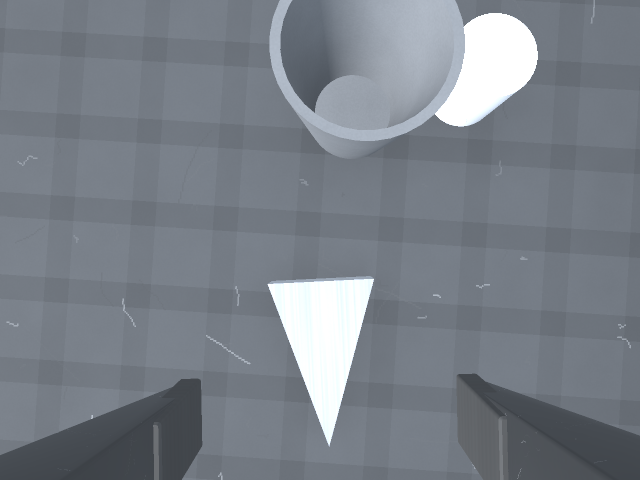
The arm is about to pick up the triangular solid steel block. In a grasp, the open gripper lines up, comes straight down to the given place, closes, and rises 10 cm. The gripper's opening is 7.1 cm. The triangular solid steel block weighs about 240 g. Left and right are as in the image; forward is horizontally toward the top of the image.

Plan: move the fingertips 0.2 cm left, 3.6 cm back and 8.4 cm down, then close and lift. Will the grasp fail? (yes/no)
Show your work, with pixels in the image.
Open fingertips: [249, 416] and [397, 413]
Their height above the table: 0.8 cm
Way in: clear.
The fingers overlap it by 0.8 cm from their tips.
Width at the pads: 1.2 cm
Once gripped, the pads press on it about 20° from head-on.
Weight: about 240 g
Center of mass: [323, 332], 3.9 cm horizontally from the middle of where it's gripped
The pads can hold that.
Answer: no

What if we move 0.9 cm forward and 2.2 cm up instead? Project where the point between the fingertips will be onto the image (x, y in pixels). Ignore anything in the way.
[329, 411]

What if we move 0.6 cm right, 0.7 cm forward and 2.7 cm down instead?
[346, 359]
